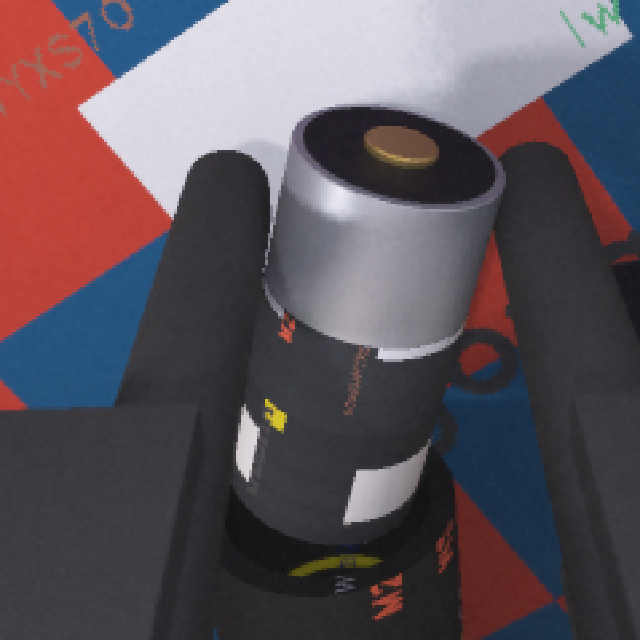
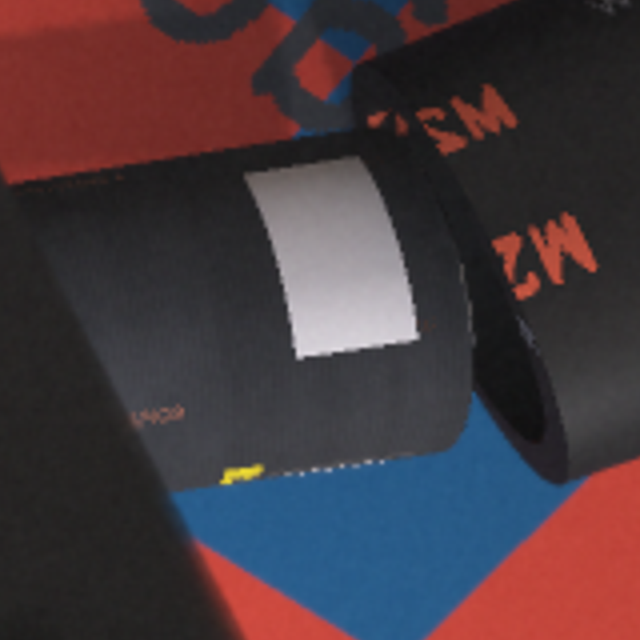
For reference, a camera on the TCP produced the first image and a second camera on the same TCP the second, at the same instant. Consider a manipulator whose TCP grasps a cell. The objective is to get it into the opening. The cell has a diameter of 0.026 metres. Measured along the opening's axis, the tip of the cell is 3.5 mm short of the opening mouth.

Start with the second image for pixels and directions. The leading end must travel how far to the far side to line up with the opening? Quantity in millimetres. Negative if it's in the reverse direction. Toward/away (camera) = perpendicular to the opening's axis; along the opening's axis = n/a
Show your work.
The second image: leading end at x=404, y=287, opening at x=450, y=269
The first image: leading end at x=322, y=472, opening at x=327, y=497
Let g be the gap along the axis, d the offset away from the second image's camera, and s the offset downward in the second image
s ≈ 0.0 mm
In the second image it looks 3.6 mm out along the axis: 0.98 g + 0.18 d = 3.6
In the first image it looks 3.3 mm out along the axis: 0.76 g + 0.59 d - 0.27 s = 3.3
Solving: g = 3.5 mm, d = 1.1 mm
Final answer: -1.1

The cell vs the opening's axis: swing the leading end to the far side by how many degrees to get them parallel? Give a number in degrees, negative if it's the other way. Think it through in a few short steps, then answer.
If it were straight, the cell would be seen about 81° from end-on
It's seen about 71° from end-on
Its tail end leans 81 - 71 = 10° to the near side, so its leading end points to the far side
Final answer: -10

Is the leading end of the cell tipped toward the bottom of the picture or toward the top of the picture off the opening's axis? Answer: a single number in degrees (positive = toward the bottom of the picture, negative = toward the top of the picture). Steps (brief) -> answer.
Leading end at x=404, y=287
20 mm back along its center line: x=151, y=326
If it were straight, that would be at x=163, y=379
The difference has a component of 53.0 px toward the top of the picture
At about 12.71 px/mm, that's 53.0 / 12.71 = 4.2 mm
Its tail end leans asin(4.2 / 20) = 12° that way, so its leading end points toward the bottom of the picture
Final answer: 12
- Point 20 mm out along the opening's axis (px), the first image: x=314, y=374
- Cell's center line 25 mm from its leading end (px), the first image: x=358, y=323
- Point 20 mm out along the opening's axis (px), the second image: x=205, y=363
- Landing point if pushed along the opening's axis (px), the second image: x=448, y=270
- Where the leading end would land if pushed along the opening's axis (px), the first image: x=324, y=493
